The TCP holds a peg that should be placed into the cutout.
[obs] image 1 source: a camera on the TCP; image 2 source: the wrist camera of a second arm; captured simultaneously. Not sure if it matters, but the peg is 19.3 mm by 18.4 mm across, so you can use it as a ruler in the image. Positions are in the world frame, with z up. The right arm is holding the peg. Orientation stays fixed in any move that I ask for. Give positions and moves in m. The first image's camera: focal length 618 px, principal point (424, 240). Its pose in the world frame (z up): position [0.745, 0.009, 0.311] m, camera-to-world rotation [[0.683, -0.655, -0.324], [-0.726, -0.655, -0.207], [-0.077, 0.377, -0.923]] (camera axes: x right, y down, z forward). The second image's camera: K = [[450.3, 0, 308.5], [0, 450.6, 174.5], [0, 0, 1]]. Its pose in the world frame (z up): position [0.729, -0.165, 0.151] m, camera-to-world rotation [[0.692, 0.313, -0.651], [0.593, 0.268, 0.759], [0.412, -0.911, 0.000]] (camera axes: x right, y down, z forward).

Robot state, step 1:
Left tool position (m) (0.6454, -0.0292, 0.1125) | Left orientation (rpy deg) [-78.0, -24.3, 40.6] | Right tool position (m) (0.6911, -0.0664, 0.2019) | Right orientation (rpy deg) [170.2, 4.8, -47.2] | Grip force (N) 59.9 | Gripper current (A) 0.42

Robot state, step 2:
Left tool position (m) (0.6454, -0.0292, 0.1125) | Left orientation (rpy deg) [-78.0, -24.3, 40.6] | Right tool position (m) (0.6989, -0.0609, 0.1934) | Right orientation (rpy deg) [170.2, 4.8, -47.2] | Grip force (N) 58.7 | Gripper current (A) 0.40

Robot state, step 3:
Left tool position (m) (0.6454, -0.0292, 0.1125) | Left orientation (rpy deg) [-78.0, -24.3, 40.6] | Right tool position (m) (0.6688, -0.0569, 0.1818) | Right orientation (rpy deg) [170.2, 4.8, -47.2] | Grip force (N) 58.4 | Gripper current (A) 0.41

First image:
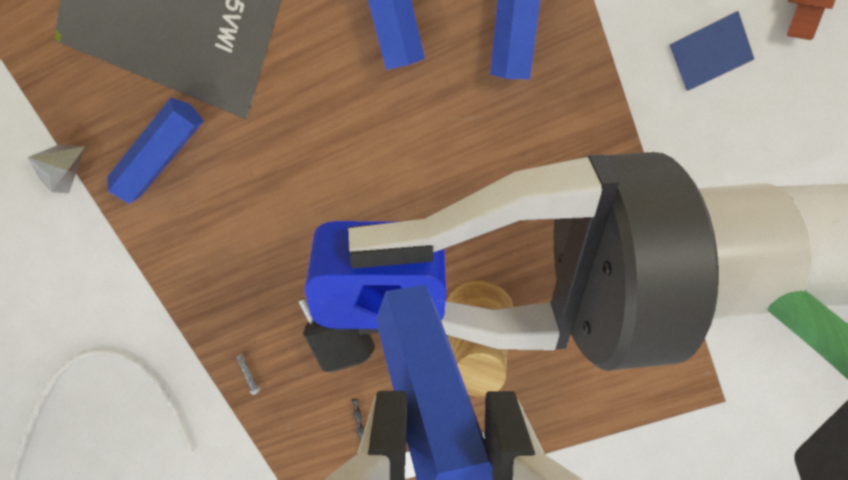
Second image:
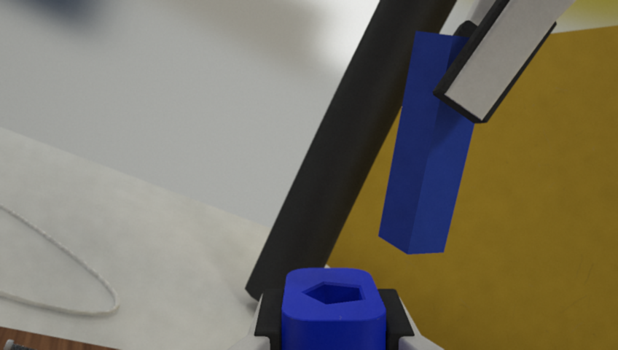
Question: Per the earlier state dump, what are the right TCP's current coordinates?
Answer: (0.6688, -0.0569, 0.1818)

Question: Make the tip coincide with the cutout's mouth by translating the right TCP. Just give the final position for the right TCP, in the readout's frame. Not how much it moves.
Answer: (0.6523, -0.0571, 0.1558)

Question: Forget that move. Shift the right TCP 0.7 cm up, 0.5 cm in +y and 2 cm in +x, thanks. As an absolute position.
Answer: (0.6888, -0.0519, 0.1888)
